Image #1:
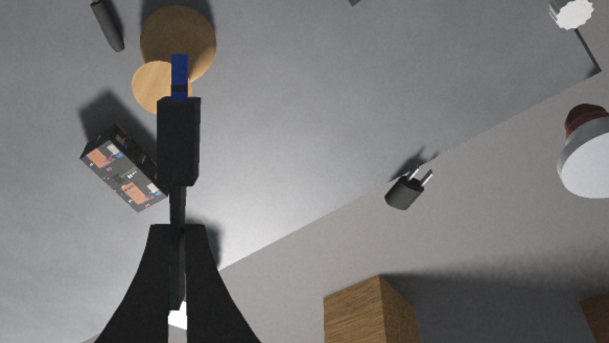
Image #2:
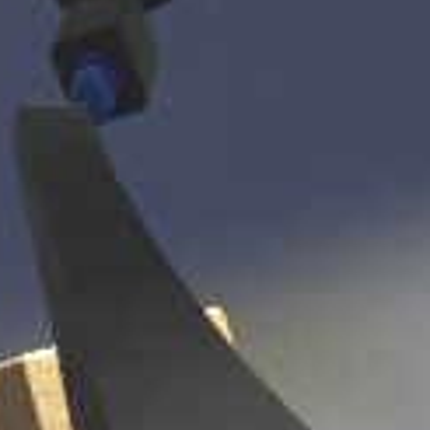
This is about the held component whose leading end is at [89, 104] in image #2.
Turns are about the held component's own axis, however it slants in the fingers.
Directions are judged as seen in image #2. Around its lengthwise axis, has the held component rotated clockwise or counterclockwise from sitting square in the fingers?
Clockwise

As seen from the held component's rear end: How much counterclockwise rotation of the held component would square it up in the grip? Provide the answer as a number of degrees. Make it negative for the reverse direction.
-10
